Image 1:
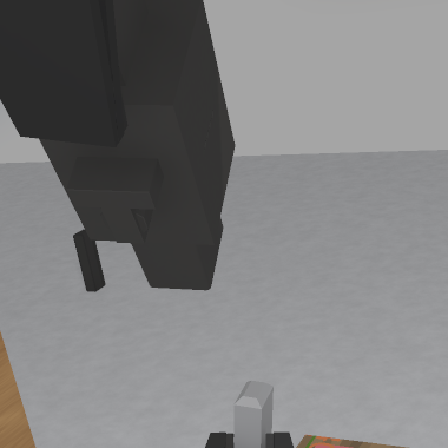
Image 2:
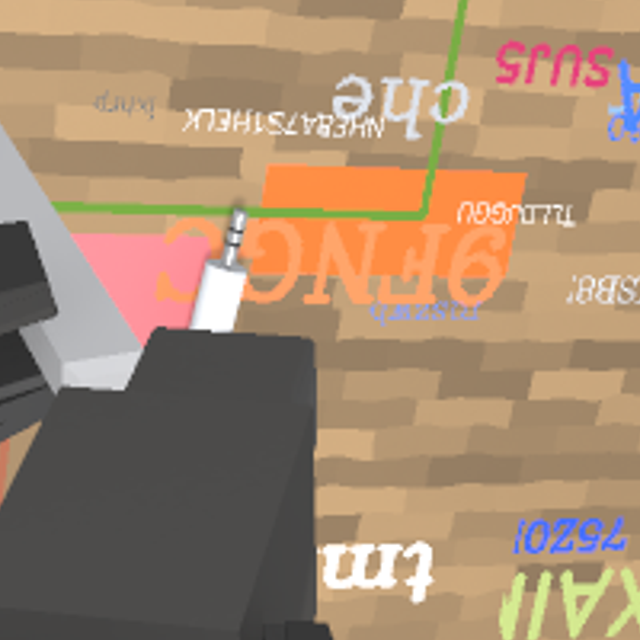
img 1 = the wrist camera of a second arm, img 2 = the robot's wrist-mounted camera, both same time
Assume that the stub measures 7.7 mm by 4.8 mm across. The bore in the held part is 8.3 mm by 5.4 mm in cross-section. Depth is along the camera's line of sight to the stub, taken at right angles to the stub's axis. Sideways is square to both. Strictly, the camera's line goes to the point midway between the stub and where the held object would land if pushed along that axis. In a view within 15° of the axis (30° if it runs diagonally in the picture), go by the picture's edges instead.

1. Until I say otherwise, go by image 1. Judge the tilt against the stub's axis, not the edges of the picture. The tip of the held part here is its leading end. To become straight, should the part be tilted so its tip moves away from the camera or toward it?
It should be tilted so its tip moves toward the camera.
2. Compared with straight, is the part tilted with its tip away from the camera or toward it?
It's tilted with its tip away from the camera.
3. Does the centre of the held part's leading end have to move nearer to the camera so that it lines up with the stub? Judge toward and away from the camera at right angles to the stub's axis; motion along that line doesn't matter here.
yes
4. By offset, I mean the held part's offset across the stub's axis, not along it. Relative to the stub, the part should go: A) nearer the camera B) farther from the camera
A
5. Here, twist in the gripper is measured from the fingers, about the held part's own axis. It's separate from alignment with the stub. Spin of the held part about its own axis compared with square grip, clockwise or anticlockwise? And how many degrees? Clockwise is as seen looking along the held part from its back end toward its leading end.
anticlockwise, 4°
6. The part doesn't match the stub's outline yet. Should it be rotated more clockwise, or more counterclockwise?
It should be rotated more clockwise.
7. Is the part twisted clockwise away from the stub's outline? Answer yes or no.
No
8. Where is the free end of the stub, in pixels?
(254, 389)
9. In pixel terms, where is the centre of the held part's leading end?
(187, 256)
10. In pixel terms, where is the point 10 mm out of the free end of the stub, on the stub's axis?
(255, 336)
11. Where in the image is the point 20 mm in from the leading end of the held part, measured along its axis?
(158, 173)
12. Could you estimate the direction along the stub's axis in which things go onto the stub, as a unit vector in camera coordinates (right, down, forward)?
[-0.03, 0.88, 0.48]
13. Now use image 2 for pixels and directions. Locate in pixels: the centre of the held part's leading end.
(235, 385)
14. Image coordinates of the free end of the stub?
(107, 386)
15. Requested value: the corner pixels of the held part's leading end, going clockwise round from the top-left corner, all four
(151, 324), (316, 335), (318, 445), (158, 432)
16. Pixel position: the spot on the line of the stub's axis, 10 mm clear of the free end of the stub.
(144, 447)
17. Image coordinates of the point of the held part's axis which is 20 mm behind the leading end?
(179, 531)
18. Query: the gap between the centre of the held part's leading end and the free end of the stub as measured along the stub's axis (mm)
21 mm
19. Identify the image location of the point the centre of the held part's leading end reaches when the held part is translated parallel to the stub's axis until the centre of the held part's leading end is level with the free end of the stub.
(148, 257)
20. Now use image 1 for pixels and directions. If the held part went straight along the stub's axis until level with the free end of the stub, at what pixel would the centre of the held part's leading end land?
(190, 368)
